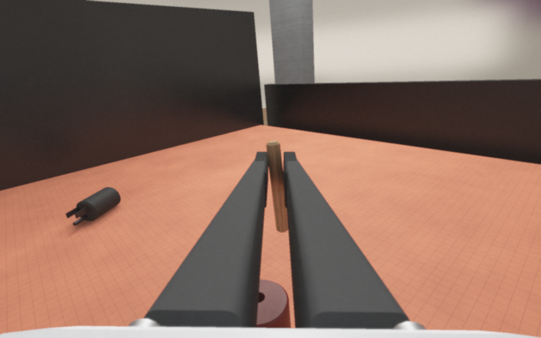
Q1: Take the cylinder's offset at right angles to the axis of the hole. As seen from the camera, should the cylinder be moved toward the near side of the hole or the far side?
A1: near

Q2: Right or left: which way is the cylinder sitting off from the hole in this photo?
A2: right

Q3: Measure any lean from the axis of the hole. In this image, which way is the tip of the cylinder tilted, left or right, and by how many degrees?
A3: Right, 2 degrees

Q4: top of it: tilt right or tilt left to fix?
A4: right

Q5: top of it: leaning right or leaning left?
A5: left

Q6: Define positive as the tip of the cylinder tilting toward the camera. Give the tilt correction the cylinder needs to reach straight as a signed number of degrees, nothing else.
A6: -2

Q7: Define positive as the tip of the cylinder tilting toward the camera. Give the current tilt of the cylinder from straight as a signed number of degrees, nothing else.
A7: 2

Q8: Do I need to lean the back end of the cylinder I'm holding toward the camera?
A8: Yes.
